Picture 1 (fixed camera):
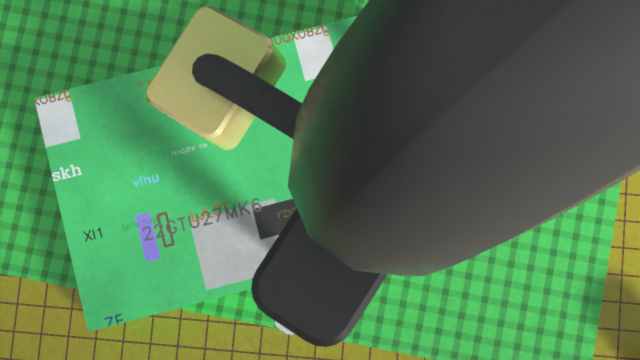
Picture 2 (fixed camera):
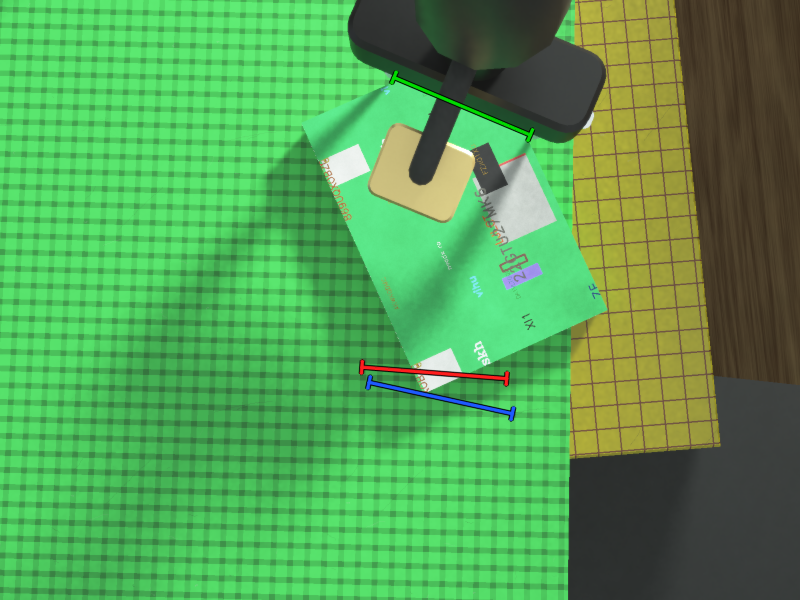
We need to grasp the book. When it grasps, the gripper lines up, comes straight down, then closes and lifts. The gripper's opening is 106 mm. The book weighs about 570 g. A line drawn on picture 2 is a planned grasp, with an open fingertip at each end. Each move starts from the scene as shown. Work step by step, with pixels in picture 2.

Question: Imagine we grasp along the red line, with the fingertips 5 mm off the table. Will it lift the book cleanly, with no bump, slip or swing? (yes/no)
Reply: Open fingertips: (361, 367) and (506, 378)
Way in: clear.
The fingers overlap it by 19 mm from their tips.
They meet a corner or a slope.
That's too steep for friction to hold.
Answer: no

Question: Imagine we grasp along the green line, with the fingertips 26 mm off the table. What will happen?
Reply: Open fingertips: (393, 77) and (530, 135)
Way in: clear.
Between the pads: nothing. They close 3 mm short of it.
Answer: The fingers miss it, and close on air.
